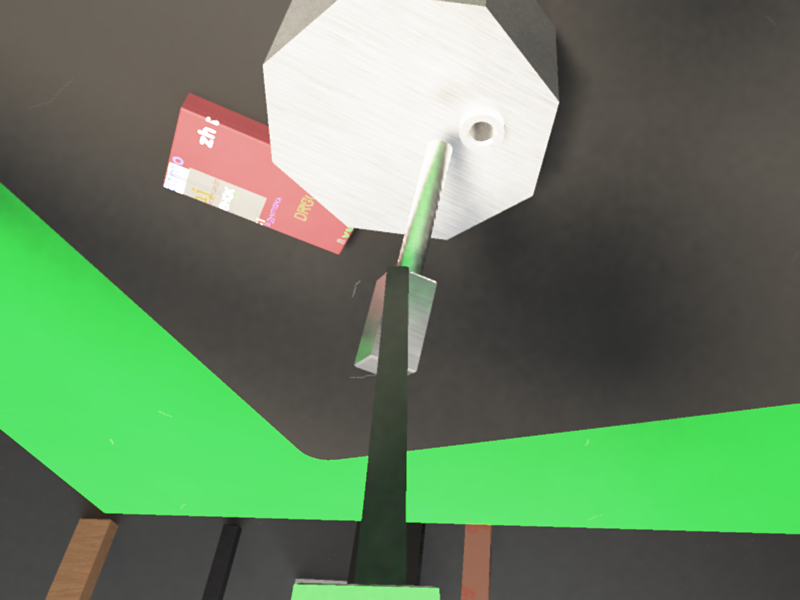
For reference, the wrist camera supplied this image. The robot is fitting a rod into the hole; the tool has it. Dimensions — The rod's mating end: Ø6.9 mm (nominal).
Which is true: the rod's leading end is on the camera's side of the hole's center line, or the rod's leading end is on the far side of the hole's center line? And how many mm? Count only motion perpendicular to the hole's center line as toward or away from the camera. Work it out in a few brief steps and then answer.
Tip at (440, 147), hole at (481, 133)
Gap along the axis ≈ 9.3 mm
Pushed straight in, it lands at (442, 127)
Its miss has a component of 2.4 px towards the camera
Scale that way ≈ 2.88 px/mm
Offset = 2.4 / 2.88 = 0.8 mm
=> 0.8 mm to the camera's side
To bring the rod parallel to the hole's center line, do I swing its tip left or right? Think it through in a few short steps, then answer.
Tip at (440, 147)
30 mm back along its center line: (416, 239)
If it were straight, that would be at (430, 221)
The difference has a component of 12.7 px left
At about 3.87 px/mm, that's 12.7 / 3.87 = 3.3 mm
Its tail end leans asin(3.3 / 30) = 6° that way, so its tip points right
=> left
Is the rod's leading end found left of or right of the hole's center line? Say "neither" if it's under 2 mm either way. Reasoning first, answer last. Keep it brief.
Tip at (440, 147), hole at (481, 133)
Gap along the axis ≈ 9.3 mm
Pushed straight in, it lands at (442, 127)
Its miss has a component of 39.4 px left
Scale that way ≈ 3.46 px/mm
Offset = 39.4 / 3.46 = 11.4 mm
=> left
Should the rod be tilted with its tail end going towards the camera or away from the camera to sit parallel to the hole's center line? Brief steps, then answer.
If it were straight, the rod would be seen about 38° from end-on
It's seen about 55° from end-on
Its tail end leans 55 - 38 = 17° away from the camera, so its tip points towards the camera
=> towards
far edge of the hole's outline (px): (480, 143)
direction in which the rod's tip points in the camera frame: [0.23, -0.90, 0.38]
